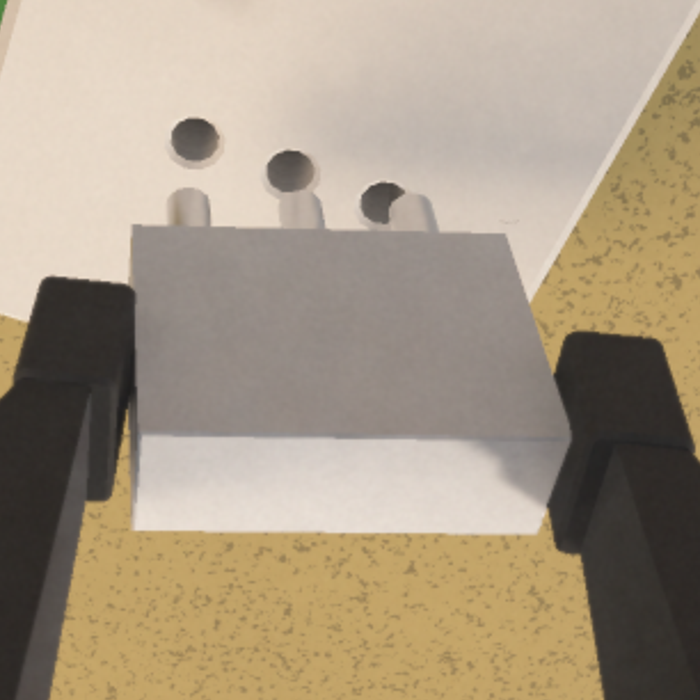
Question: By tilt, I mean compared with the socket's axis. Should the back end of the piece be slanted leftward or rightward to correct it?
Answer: It should be slanted leftward.

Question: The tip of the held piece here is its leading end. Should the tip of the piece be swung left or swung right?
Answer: It should be swung right.

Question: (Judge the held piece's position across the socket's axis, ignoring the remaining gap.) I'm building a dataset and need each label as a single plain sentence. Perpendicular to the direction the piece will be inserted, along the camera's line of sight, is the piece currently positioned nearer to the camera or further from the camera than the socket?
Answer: It is positioned nearer to the camera.

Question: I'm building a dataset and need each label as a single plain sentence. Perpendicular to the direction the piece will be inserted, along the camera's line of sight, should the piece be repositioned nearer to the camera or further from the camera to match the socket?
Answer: It should be repositioned further from the camera.

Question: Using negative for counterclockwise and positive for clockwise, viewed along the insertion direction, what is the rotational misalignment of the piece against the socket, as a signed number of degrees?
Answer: -14°

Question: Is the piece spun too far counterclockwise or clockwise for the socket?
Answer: Counterclockwise

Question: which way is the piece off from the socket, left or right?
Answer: right

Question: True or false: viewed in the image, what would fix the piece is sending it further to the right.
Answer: False

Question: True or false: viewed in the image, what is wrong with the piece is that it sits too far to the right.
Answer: True

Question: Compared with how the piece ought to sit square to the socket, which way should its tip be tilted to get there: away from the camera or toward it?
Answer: Away from the camera
